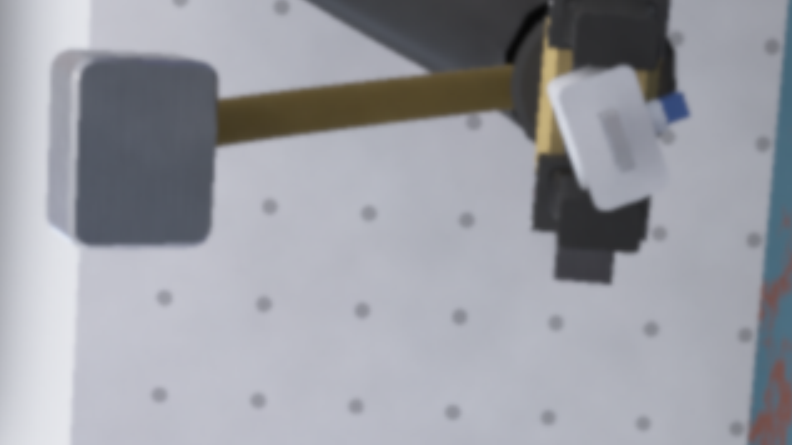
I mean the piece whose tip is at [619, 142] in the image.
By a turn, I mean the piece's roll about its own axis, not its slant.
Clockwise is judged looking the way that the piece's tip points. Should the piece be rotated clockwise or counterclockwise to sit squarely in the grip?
counterclockwise
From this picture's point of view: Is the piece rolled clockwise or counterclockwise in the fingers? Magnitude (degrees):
counterclockwise, 24°
